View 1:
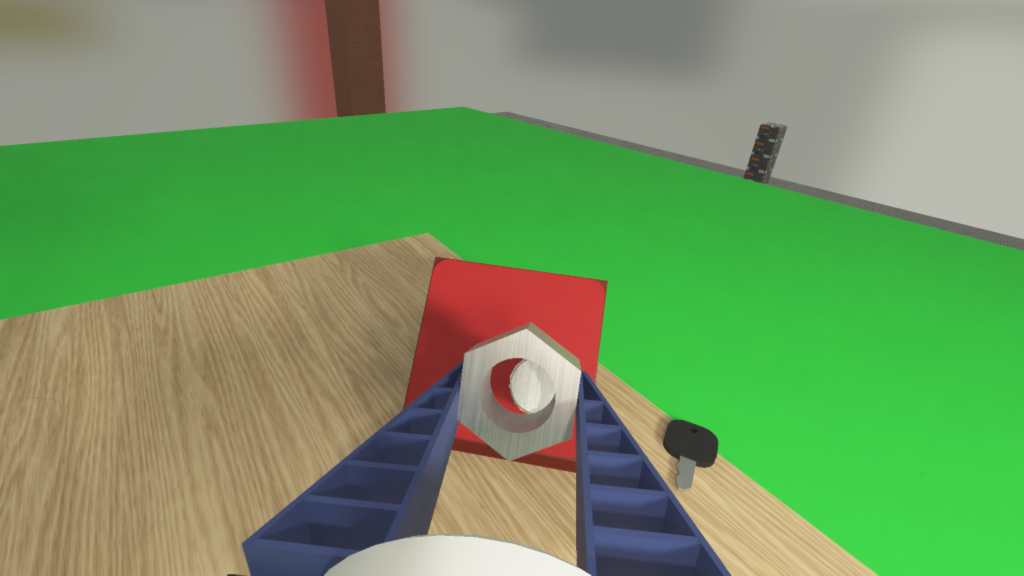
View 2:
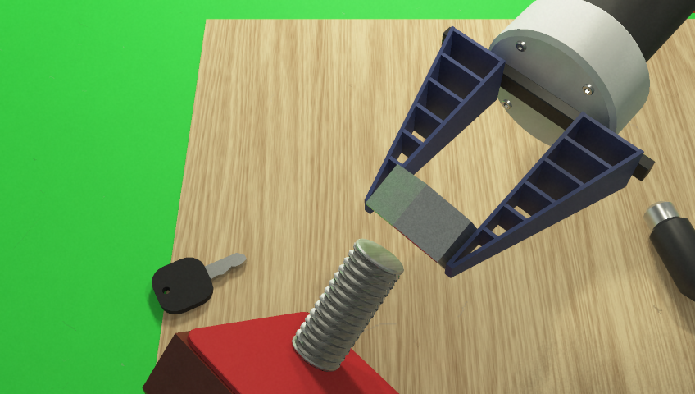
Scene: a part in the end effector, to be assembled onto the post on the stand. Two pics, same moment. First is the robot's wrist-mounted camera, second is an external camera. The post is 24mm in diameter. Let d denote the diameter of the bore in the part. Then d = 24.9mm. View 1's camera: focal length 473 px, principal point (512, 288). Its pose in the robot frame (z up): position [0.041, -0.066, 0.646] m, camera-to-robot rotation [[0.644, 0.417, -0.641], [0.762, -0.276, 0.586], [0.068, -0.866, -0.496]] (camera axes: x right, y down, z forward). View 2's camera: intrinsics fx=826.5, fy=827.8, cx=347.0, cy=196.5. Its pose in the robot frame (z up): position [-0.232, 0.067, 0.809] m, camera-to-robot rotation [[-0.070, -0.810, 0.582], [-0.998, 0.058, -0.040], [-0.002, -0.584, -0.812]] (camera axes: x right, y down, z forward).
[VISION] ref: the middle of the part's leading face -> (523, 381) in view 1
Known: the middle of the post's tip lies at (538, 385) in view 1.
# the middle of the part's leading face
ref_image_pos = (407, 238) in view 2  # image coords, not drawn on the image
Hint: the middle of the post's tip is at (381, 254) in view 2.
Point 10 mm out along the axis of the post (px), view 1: (538, 384)
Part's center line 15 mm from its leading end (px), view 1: (519, 391)
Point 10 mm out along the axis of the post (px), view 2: (394, 234)
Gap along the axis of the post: 12.4 mm
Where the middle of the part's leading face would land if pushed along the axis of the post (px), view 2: (390, 263)
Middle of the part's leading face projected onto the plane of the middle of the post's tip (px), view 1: (524, 382)
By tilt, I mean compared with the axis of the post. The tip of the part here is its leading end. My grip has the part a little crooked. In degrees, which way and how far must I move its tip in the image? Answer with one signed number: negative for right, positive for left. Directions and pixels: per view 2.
-6°
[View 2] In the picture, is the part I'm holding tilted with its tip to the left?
Yes
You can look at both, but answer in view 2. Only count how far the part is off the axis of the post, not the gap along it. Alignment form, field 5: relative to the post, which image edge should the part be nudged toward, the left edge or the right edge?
Left edge
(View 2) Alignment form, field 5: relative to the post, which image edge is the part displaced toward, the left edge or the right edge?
Right edge
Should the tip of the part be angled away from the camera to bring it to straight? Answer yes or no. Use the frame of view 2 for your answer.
yes
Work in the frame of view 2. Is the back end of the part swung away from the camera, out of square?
Yes
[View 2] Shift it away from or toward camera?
Away
